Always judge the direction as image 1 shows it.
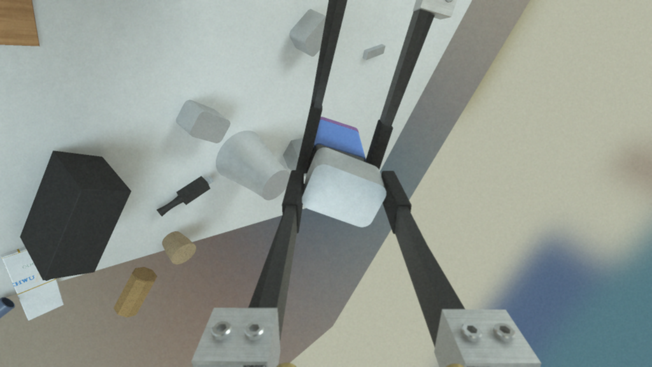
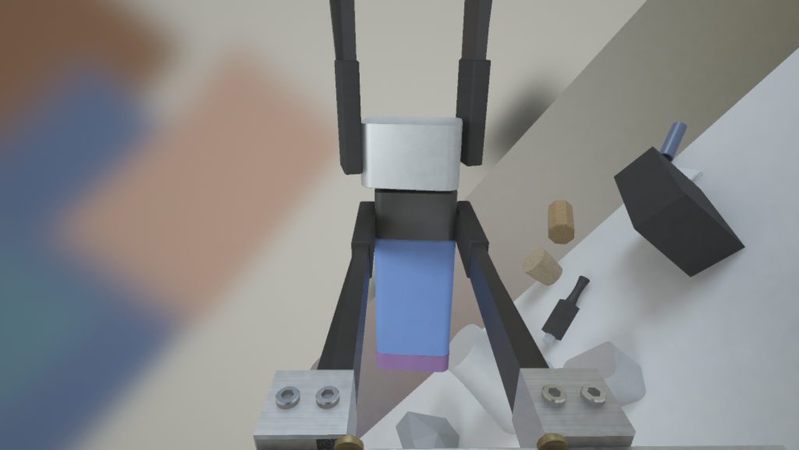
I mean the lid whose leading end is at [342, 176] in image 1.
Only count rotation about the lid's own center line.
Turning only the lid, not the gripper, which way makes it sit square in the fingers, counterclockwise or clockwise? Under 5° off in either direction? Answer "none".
counterclockwise
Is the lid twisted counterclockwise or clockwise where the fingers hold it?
clockwise
